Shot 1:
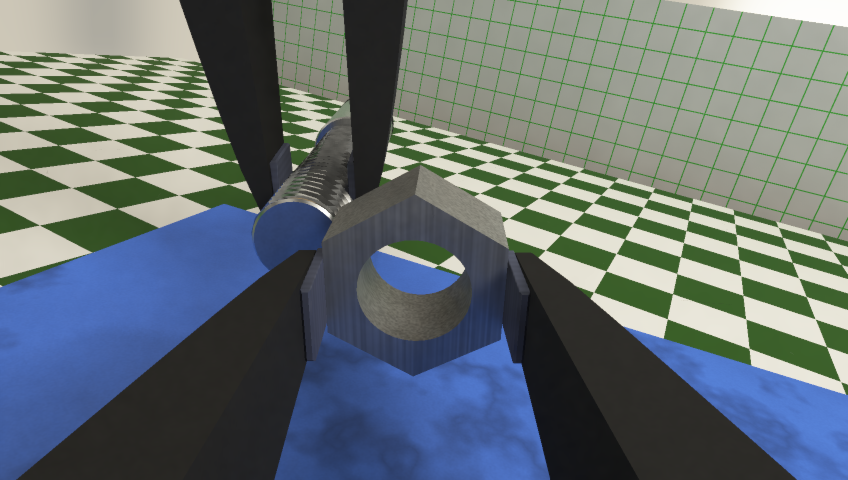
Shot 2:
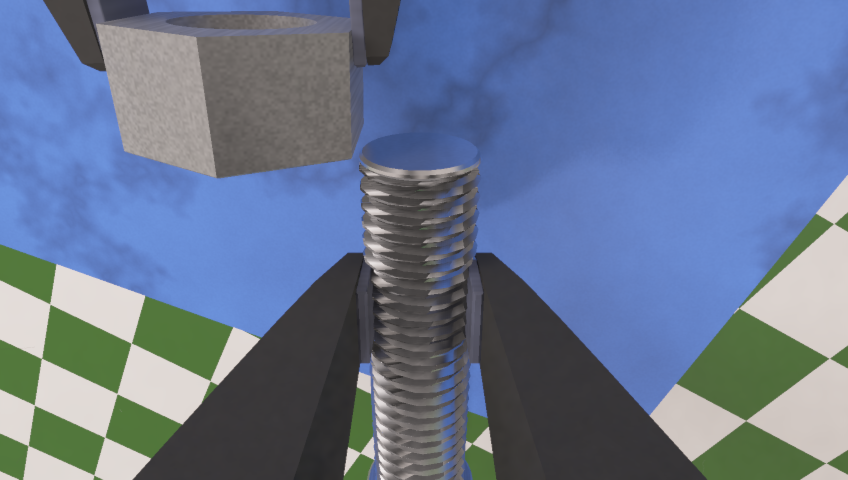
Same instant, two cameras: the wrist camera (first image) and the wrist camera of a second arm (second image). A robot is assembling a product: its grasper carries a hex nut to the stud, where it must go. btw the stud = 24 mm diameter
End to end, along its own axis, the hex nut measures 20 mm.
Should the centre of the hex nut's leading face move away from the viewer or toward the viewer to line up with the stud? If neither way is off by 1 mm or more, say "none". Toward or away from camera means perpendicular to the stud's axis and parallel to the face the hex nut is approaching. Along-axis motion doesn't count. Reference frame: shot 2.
toward

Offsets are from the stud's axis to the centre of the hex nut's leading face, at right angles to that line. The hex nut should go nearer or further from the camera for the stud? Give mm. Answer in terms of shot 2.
Nearer, 5 mm.

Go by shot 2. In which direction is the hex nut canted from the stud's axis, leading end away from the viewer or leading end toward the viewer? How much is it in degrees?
toward, 1 degree

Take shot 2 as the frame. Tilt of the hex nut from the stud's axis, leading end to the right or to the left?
left

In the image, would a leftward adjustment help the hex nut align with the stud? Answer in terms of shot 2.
No

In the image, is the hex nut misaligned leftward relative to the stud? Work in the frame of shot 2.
Yes
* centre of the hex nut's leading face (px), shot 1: (419, 251)
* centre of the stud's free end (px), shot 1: (297, 242)
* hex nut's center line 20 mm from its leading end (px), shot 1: (414, 291)
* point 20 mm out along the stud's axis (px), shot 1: (276, 279)
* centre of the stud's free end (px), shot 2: (419, 149)
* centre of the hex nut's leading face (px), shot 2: (256, 137)
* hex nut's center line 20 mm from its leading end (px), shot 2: (244, 23)
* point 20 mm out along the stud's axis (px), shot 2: (419, 37)
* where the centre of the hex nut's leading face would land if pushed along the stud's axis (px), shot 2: (257, 148)
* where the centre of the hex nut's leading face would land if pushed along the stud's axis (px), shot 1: (419, 247)

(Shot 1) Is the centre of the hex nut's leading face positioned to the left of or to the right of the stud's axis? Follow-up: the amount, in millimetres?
right, 30 mm

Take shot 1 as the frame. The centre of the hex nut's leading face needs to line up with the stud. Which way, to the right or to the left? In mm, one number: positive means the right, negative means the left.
-30
